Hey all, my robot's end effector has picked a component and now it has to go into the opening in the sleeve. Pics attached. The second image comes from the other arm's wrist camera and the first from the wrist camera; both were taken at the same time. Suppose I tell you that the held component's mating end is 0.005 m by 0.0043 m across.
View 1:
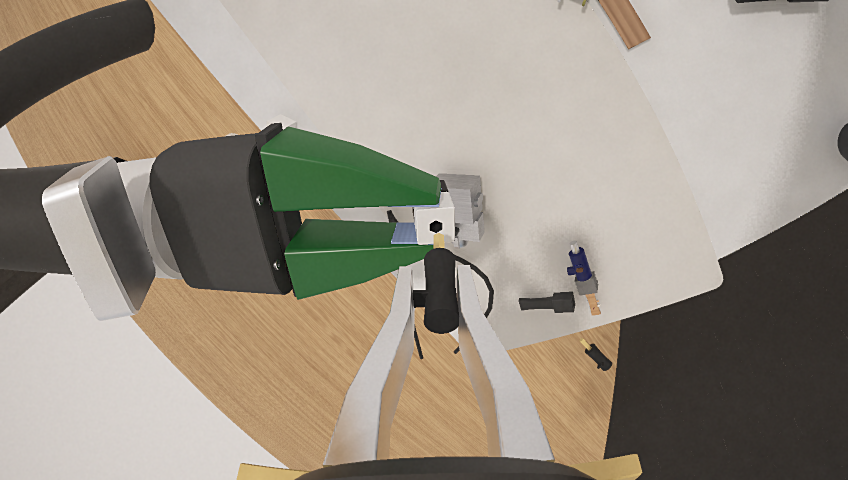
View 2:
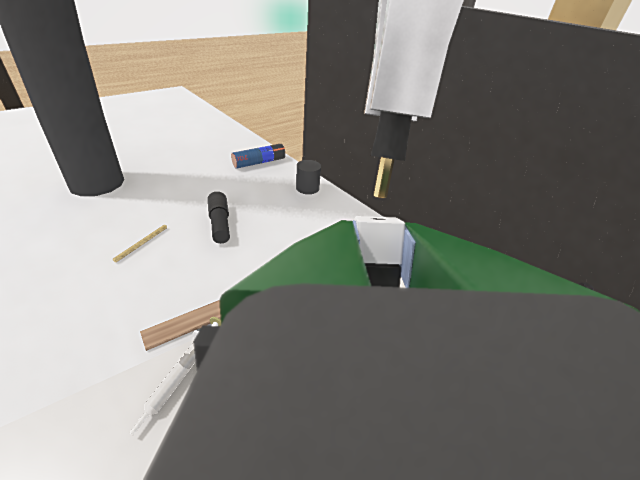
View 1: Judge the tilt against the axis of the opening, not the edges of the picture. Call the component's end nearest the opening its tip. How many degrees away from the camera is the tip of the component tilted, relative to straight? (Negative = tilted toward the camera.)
-5°
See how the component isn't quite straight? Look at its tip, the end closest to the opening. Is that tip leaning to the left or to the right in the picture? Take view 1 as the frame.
Right
